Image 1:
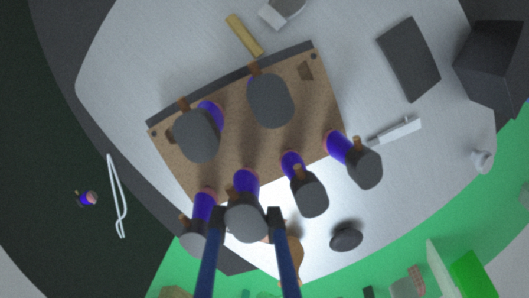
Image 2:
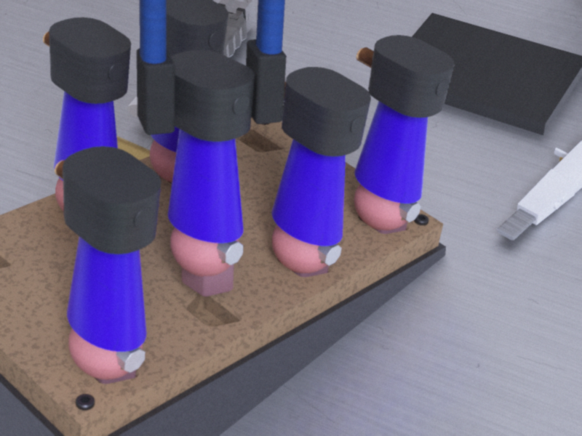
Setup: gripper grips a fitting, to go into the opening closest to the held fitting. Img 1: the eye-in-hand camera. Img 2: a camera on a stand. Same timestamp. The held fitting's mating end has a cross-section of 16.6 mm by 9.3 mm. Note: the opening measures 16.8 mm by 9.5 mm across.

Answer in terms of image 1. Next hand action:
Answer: Swing the fitting's rear end 5° away from the camera, pivoting on its tip. Move the fitting 6.3 mm away from the camera. Then push it straight in.
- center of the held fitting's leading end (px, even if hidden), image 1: (246, 173)
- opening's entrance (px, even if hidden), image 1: (247, 177)
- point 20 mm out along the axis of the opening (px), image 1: (248, 189)
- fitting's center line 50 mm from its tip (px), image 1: (246, 205)
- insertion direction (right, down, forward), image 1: [-0.11, -0.34, 0.93]
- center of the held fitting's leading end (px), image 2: (203, 283)
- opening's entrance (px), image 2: (209, 309)
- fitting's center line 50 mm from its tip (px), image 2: (207, 135)
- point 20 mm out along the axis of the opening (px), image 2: (215, 256)
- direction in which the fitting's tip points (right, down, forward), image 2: [-0.06, 0.85, 0.53]
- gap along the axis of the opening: 4.9 mm
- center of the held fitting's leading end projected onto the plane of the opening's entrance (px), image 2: (202, 296)
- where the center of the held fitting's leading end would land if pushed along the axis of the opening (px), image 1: (246, 170)
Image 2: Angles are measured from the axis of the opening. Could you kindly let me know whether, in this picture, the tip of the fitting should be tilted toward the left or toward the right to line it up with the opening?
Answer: The tip should be tilted toward the left.
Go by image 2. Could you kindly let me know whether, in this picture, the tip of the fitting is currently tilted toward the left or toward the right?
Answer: The tip is tilted toward the right.
